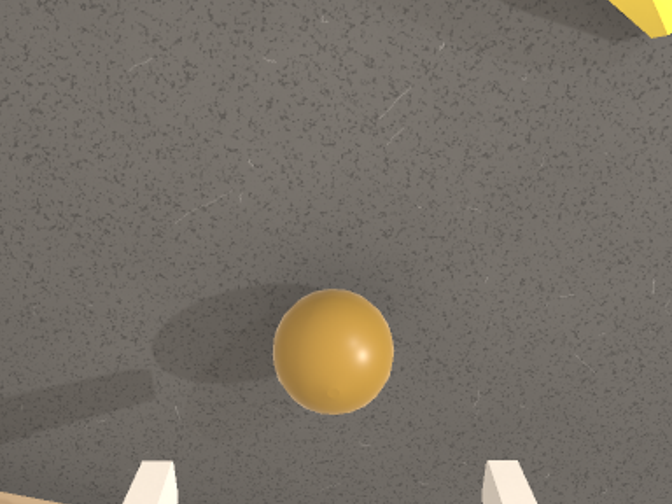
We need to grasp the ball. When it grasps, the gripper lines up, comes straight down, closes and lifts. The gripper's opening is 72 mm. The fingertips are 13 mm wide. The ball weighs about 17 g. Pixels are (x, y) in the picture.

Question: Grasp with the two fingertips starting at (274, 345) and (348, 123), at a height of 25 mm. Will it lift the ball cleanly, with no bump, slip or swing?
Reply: No
